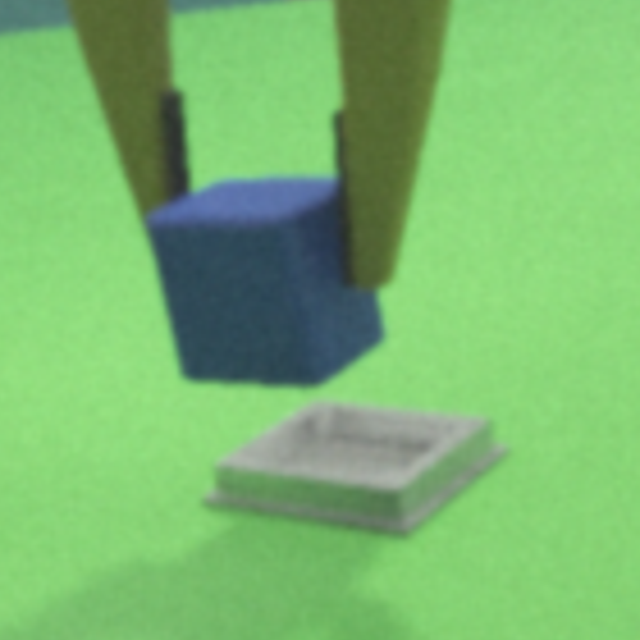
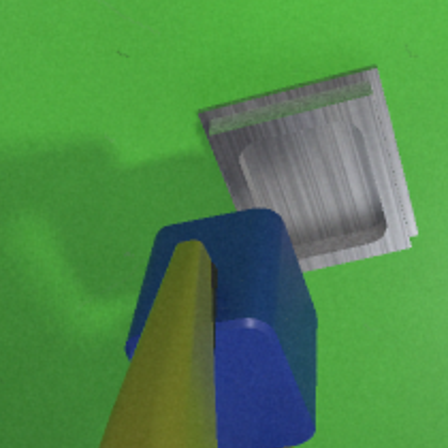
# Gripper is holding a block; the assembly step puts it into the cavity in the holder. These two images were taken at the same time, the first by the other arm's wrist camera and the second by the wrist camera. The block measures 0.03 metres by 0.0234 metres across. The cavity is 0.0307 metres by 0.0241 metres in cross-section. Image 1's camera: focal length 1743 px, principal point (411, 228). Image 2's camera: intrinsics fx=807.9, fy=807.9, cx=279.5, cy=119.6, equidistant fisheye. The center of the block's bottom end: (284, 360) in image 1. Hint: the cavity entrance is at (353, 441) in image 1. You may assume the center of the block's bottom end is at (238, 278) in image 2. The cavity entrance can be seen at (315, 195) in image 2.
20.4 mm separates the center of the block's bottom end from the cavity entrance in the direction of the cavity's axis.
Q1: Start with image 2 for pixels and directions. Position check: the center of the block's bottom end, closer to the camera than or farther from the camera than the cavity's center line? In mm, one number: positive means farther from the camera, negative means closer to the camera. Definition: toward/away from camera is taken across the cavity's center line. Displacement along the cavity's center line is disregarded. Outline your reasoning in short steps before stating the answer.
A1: Image 2: leading end at (238, 278), cavity at (315, 195)
Image 1: leading end at (284, 360), cavity at (353, 441)
Let g be the gap along the axis, d the offset away from image 2's camera, and s the offset to the right in image 2
s ≈ -14.7 mm
In image 2 it looks 14.0 mm out along the axis: 0.6 g + 0.8 d + 0.06 s = 14.0
In image 1 it looks 14.6 mm out along the axis: 0.93 g - 0.29 d + 0.23 s = 14.6
Solving: g = 20.4 mm, d = 3.3 mm
Answer: 3.3
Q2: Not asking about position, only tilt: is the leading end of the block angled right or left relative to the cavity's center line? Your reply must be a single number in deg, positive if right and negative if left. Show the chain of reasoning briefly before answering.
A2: Leading end at (238, 278)
20 mm back along its center line: (227, 359)
If it were straight, that would be at (234, 361)
The difference has a component of 6.7 px left
At about 6.21 px/mm, that's 6.7 / 6.21 = 1.1 mm
Its tail end leans asin(1.1 / 20) = 3° that way, so its leading end points right
Answer: 3
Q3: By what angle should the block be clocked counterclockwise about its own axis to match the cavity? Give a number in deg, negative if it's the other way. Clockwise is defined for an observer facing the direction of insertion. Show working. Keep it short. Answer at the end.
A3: Across its leading end, its midline runs from (182, 288) to (296, 267)
Matched to the cavity, that would run from (182, 288) to (296, 267)
So it's rolled about 0°
Answer: 0
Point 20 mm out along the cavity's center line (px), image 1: (338, 333)
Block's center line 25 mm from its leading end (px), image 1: (254, 216)
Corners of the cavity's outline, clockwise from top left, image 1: (242, 458), (319, 407), (463, 423), (391, 478)
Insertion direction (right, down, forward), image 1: [0.12, 0.96, 0.26]
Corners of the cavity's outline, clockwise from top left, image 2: (233, 147), (357, 116), (390, 238), (278, 264)
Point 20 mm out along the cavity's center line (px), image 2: (320, 262)
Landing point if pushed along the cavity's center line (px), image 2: (242, 209)
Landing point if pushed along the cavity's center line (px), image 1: (301, 474)
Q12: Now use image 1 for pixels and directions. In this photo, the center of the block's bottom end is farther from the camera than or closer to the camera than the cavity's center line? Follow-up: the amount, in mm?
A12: Closer, 11.6 mm
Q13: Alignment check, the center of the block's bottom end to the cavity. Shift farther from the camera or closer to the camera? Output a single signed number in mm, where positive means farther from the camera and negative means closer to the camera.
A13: 11.6
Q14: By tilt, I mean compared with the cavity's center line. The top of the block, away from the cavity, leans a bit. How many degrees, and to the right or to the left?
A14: 3° to the left
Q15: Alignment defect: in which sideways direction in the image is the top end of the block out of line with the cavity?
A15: Left
